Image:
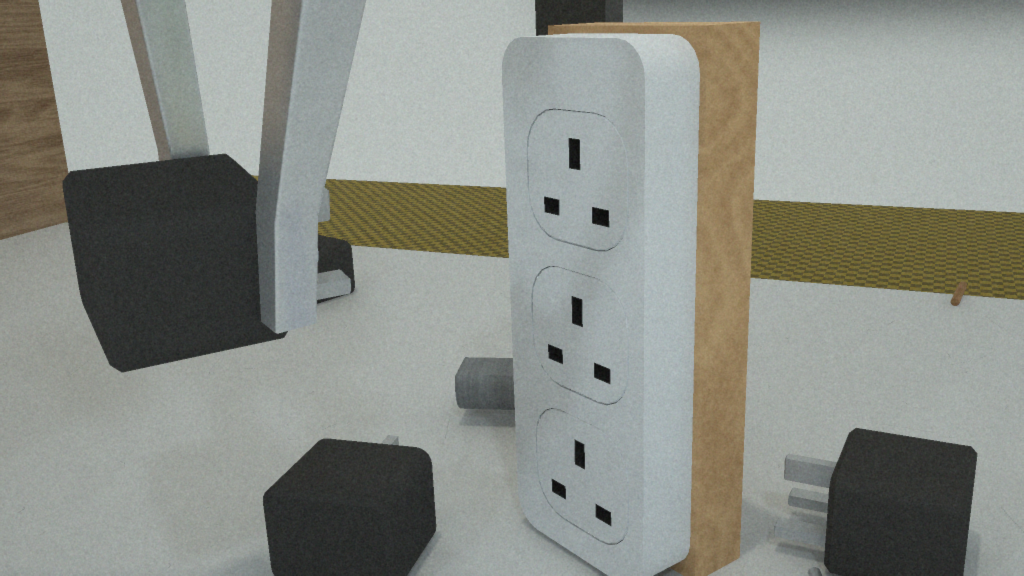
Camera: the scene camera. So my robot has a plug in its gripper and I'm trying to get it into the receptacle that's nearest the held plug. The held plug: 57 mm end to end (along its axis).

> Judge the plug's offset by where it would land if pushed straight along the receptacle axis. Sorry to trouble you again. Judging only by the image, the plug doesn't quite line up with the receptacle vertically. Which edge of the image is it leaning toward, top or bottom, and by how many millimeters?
Bottom, 1.4 mm

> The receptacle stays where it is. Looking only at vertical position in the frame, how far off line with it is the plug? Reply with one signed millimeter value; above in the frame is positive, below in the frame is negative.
-1.4 mm

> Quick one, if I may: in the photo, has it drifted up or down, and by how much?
Down, 1.4 mm

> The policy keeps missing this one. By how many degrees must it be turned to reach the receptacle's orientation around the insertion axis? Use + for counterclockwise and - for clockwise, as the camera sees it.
8°

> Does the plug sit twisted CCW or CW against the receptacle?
It sits twisted 8° CW.

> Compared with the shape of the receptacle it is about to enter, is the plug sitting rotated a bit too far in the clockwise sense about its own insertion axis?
Yes

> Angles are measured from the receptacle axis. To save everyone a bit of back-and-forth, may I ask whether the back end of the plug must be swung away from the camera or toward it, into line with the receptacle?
Toward

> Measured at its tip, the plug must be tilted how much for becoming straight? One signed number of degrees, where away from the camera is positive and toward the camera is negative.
+6°

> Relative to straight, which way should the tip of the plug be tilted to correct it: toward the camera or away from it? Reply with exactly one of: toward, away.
away

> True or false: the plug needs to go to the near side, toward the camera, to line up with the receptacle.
True
